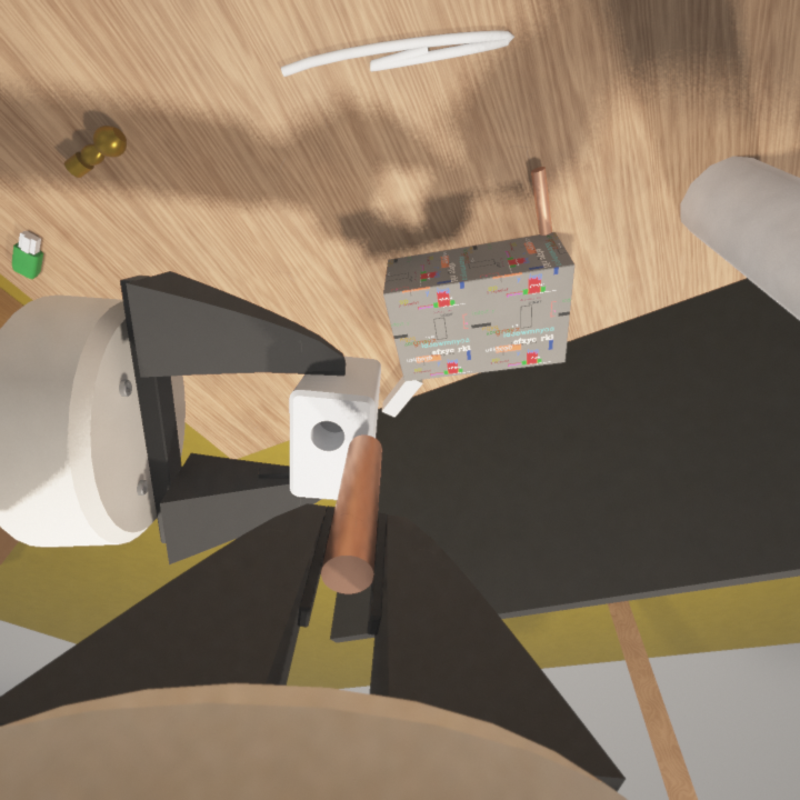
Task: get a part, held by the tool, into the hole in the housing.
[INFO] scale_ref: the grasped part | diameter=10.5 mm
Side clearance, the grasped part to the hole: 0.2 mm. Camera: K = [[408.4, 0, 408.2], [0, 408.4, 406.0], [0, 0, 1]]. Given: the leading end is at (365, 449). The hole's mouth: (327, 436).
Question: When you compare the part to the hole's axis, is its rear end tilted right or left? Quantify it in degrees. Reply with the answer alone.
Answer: 1 degree right
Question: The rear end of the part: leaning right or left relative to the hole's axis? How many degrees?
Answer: 1 degree right
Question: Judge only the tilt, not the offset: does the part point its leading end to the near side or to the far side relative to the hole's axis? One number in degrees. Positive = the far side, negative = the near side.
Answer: -2
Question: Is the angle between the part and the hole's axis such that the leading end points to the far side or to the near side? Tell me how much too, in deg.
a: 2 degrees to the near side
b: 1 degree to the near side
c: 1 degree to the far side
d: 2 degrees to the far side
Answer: a
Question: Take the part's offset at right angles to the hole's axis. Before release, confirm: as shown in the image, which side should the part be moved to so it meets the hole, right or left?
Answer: Left
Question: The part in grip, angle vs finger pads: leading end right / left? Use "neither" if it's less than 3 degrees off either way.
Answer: neither
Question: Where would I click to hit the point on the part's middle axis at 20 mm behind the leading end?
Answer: (359, 488)
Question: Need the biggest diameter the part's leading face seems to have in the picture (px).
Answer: 34
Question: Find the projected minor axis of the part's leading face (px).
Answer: 29
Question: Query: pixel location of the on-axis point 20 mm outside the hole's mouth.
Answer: (315, 469)
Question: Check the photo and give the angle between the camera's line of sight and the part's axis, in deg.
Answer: 31
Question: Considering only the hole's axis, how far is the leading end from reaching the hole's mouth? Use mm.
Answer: 3.8 mm
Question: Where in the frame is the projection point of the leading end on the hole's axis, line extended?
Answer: (325, 442)
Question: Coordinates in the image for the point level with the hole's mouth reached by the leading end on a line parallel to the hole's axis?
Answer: (366, 444)
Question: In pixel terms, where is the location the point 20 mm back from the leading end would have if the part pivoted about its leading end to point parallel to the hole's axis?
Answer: (358, 486)
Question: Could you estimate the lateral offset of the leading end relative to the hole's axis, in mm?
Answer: 12.3
